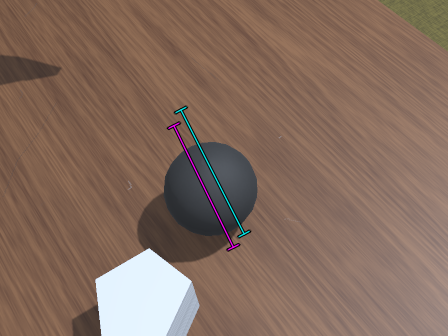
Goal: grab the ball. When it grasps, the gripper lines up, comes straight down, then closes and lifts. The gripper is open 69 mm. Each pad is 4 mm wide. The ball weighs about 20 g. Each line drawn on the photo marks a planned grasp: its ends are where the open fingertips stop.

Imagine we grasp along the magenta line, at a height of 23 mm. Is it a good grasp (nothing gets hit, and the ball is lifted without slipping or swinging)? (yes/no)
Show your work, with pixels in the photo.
Open fingertips: (173, 125) and (233, 247)
Way in: clear.
The fingers overlap it by 17 mm from their tips.
Width at the pads: 39 mm
Once gripped, the pads press on it about 10° from head-on.
Weight: about 20 g
Center of mass: (211, 188), 3 mm horizontally from the middle of where it's gripped
The pads can hold that.
Answer: yes
